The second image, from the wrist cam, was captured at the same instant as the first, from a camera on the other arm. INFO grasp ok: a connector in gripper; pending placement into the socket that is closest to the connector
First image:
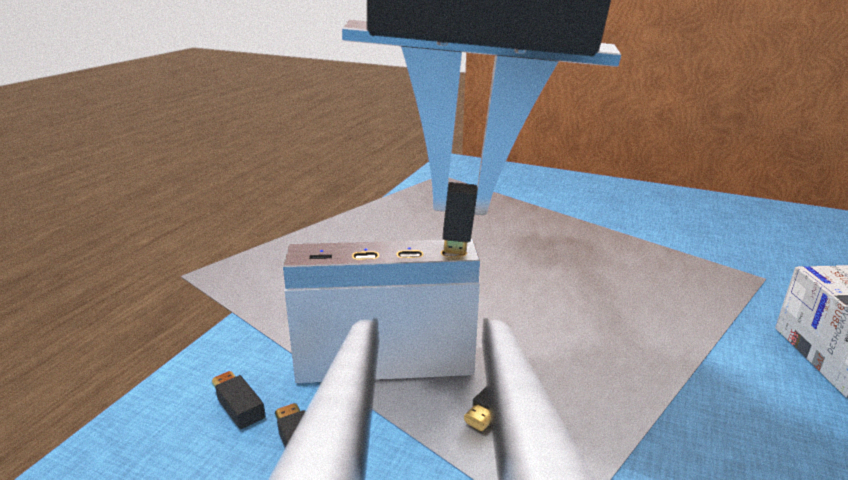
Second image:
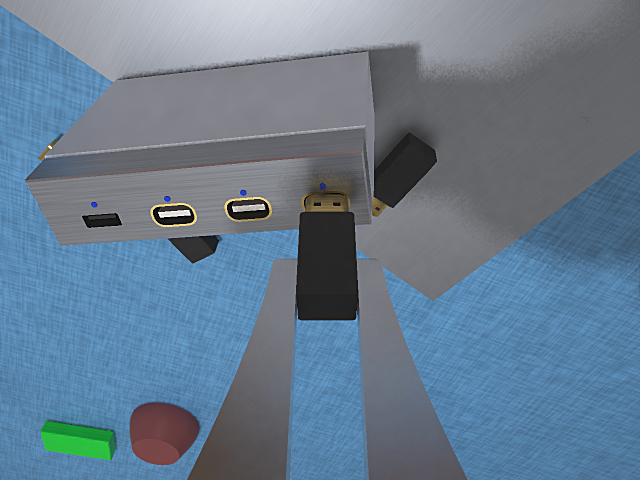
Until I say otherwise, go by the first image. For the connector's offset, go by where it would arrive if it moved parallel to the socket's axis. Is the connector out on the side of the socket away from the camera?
Yes
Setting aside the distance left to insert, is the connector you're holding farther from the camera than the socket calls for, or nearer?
Farther
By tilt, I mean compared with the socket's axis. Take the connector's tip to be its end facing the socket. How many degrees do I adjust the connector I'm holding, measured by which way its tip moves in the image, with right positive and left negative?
4°
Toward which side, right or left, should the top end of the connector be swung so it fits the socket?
left
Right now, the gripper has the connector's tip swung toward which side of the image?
Left
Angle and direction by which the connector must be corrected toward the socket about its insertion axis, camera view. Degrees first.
8° counterclockwise
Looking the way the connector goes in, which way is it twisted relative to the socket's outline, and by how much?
Clockwise, 8°
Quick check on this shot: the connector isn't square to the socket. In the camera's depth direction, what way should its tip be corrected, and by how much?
Toward the camera, 7°
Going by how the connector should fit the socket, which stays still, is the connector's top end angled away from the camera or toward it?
The top end is angled 7 degrees toward the camera.
